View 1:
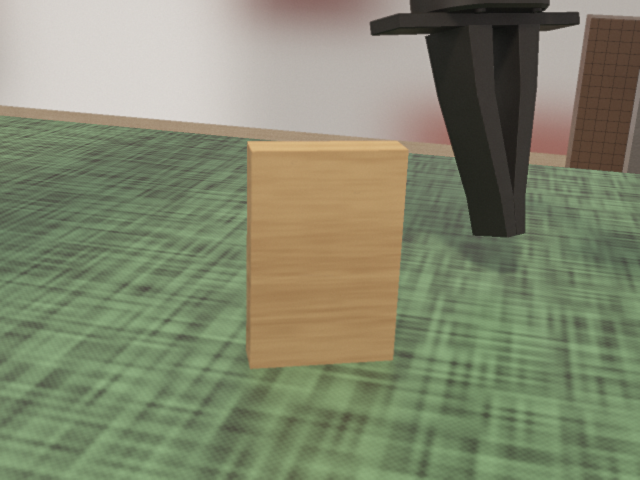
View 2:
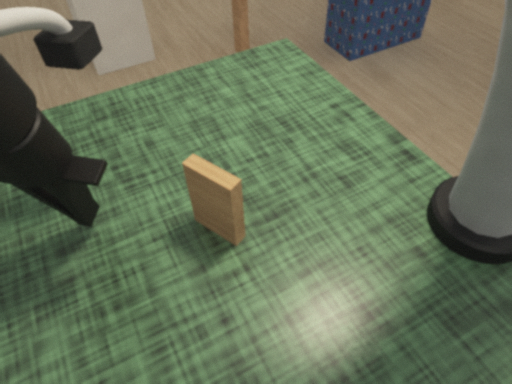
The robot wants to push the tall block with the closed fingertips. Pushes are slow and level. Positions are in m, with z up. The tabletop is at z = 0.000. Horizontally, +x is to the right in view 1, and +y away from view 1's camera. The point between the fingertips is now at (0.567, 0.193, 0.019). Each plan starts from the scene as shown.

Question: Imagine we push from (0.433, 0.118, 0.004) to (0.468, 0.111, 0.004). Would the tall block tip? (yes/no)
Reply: no

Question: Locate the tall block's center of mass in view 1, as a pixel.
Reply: (323, 255)

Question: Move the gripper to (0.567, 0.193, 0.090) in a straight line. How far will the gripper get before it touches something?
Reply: All the way

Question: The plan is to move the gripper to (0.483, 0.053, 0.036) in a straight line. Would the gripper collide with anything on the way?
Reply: Yes

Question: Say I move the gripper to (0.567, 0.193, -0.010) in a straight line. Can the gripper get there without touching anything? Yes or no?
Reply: No
